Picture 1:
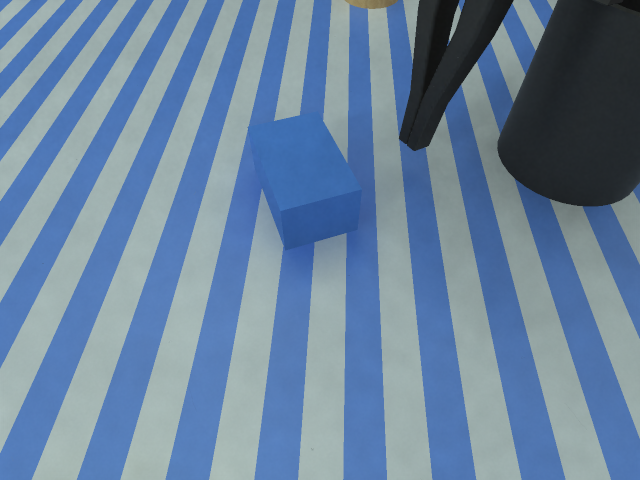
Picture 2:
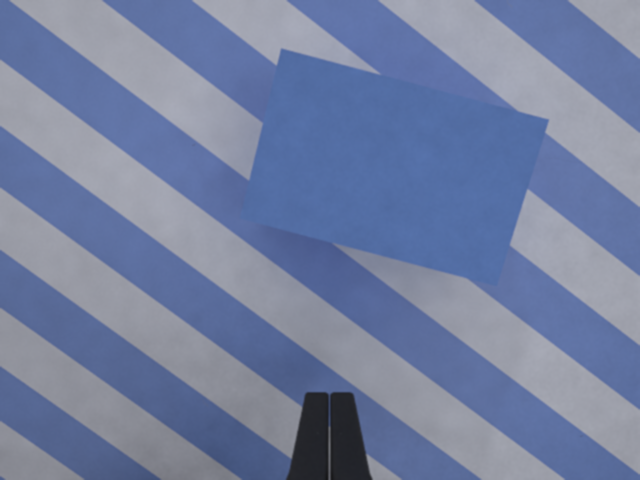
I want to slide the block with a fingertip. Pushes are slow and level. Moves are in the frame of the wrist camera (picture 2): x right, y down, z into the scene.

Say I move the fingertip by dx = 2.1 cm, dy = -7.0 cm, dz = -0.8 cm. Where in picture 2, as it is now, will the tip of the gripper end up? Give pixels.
(408, 160)

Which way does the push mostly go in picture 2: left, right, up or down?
up

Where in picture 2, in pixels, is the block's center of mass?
(383, 173)

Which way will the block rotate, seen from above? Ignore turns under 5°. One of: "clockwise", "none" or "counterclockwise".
counterclockwise
